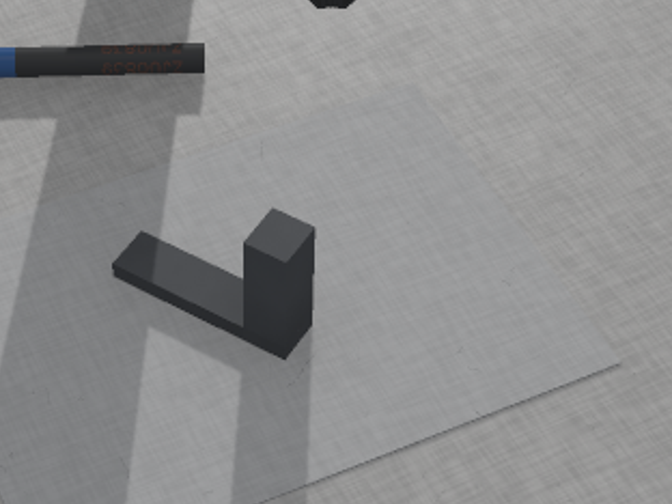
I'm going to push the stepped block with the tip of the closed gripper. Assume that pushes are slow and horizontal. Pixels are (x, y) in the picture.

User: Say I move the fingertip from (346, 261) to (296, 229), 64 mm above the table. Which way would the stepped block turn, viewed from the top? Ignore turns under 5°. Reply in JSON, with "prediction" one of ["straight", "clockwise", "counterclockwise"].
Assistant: {"prediction": "counterclockwise"}
